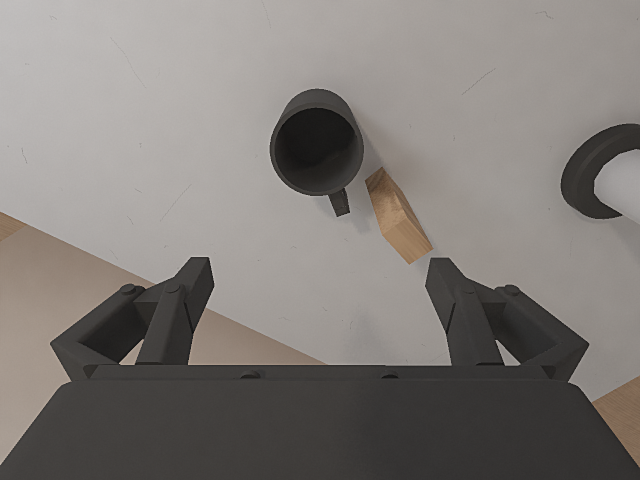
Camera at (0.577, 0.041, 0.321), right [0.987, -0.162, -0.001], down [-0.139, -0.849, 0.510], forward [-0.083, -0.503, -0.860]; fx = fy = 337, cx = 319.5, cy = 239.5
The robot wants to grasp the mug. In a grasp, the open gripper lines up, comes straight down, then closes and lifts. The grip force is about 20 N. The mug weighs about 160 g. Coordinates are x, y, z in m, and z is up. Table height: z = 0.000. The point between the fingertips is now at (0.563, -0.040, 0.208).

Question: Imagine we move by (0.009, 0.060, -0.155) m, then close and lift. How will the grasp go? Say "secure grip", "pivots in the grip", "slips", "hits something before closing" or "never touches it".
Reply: never touches it

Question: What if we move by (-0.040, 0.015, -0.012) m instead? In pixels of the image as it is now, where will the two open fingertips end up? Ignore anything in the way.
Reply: (120, 240) and (327, 241)

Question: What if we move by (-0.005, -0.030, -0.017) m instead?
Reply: (231, 301) and (408, 302)
